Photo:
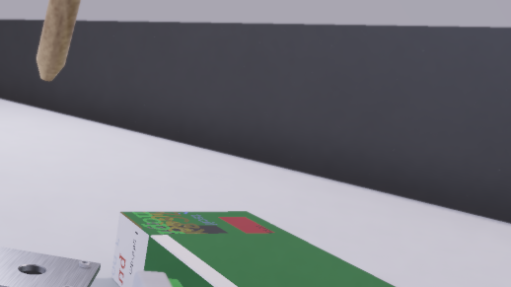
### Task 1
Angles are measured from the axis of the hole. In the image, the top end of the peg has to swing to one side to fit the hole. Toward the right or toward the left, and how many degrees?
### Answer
Toward the left, 9°

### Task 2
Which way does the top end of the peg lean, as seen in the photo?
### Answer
Right

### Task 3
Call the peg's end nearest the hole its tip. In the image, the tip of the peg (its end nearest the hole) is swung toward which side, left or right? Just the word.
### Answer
left

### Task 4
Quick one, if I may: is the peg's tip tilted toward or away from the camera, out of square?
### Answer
Away

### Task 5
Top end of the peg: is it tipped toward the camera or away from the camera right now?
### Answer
toward

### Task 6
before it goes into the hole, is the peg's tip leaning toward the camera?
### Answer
no
